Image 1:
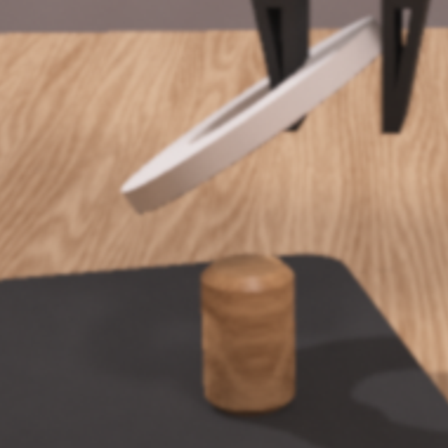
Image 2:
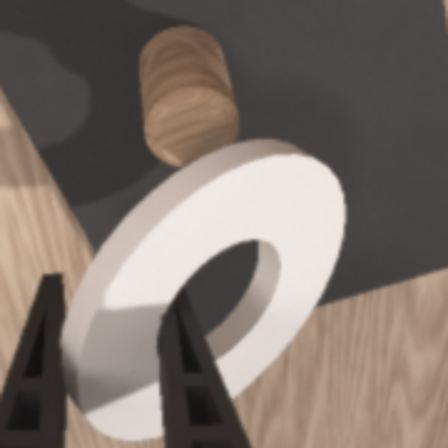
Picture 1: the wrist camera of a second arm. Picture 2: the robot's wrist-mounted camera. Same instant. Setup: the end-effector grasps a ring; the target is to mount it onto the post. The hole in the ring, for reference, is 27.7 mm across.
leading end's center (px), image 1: (262, 126)
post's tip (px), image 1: (246, 265)
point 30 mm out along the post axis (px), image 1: (243, 109)
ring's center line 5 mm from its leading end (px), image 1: (247, 105)
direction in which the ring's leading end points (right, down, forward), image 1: [0.57, 0.82, 0.09]
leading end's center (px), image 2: (199, 289)
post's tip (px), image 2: (193, 134)
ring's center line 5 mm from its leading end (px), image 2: (218, 306)
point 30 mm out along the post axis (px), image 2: (211, 241)
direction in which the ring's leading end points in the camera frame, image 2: [-0.57, -0.54, 0.62]
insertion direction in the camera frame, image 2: [-0.01, -0.65, 0.76]
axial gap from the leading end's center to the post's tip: 22.0 mm
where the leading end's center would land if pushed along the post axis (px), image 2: (188, 211)
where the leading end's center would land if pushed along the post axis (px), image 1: (264, 235)
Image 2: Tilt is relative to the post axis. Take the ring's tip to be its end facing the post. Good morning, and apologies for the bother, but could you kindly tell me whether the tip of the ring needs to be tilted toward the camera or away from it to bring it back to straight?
Away
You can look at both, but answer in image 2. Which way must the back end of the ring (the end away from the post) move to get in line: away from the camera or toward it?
Toward it
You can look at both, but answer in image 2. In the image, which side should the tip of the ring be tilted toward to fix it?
Right
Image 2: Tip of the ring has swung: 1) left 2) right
1
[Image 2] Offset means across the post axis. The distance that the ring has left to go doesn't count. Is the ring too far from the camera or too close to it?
Too far from the camera, by 17.5 mm.
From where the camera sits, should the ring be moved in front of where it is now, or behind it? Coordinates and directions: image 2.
in front
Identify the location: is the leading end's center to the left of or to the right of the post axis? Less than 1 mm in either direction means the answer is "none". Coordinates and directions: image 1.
right
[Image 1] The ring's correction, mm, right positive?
-3.5 mm
